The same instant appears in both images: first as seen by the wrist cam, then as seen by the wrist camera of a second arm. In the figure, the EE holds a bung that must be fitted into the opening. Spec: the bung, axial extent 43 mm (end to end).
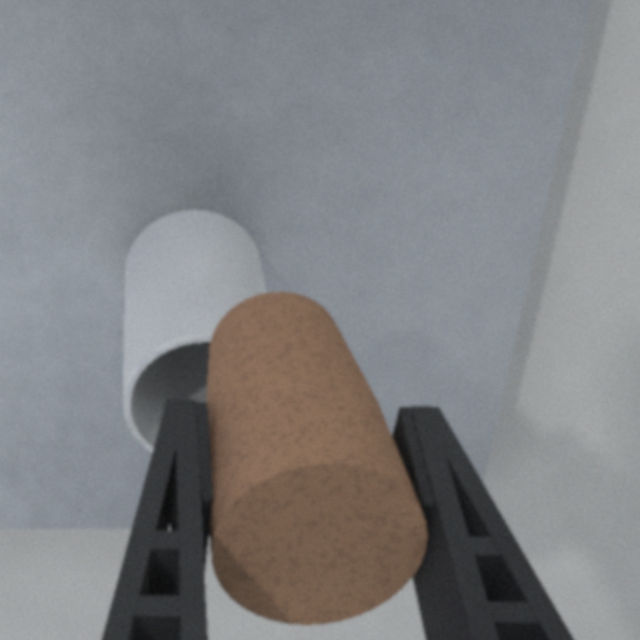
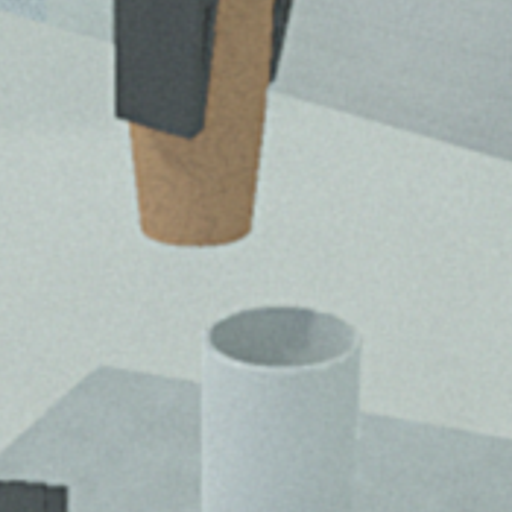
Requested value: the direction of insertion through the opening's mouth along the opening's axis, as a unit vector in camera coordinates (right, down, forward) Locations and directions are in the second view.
[0.00, 0.88, 0.47]

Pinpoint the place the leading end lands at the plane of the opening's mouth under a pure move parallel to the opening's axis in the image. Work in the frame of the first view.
(266, 303)

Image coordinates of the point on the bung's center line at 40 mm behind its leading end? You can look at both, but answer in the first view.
(315, 531)

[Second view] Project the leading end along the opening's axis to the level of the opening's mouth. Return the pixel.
(196, 299)

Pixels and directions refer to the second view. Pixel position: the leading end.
(196, 228)

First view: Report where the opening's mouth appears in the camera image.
(204, 404)

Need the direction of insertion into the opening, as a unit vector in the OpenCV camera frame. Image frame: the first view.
[-0.02, -0.57, 0.82]

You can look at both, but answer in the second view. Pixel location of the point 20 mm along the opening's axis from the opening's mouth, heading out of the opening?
(283, 222)

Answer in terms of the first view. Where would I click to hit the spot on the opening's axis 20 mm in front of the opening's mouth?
(210, 481)

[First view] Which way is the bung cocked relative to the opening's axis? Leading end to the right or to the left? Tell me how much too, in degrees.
Left, 1 deg

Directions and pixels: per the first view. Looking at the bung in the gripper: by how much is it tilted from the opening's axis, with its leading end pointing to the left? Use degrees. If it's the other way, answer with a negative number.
1

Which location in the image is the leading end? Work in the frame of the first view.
(274, 348)

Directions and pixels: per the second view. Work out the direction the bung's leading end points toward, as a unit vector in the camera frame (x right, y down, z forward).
[-0.01, 0.89, 0.46]

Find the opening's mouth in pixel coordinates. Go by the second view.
(281, 336)

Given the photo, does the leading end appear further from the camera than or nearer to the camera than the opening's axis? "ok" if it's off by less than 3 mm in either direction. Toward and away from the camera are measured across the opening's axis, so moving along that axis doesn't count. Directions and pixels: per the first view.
Nearer

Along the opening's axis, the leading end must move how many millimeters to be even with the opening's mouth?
13.0 mm

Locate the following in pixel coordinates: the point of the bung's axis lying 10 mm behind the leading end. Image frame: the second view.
(196, 171)
